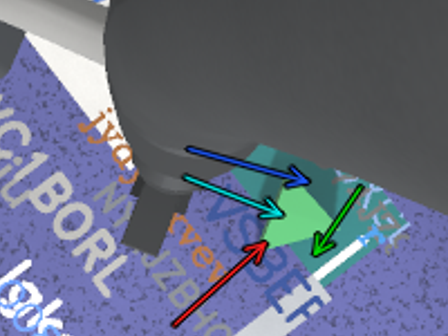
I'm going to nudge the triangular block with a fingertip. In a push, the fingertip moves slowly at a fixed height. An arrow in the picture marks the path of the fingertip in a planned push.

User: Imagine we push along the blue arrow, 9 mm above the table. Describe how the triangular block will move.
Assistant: It slides, and turns clockwise by about 40° (seen from above).
